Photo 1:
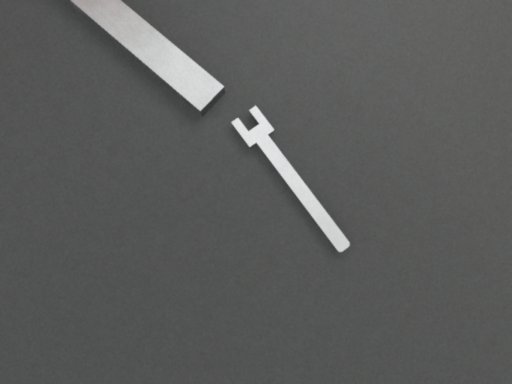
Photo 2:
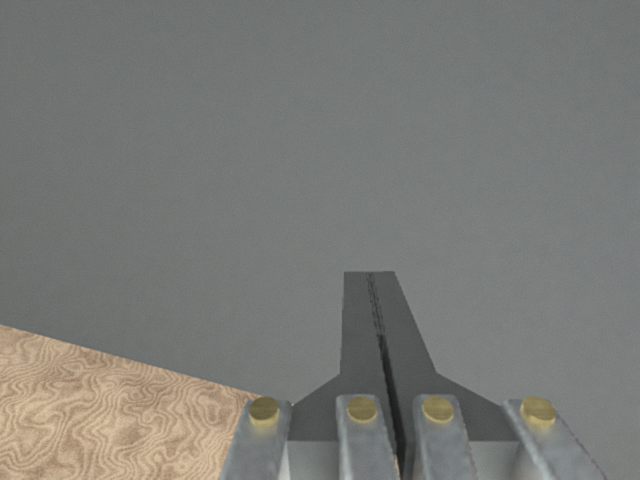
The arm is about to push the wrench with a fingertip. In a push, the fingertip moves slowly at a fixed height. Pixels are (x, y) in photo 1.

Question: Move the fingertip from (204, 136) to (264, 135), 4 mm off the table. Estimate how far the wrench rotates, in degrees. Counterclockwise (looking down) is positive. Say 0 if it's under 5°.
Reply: -16
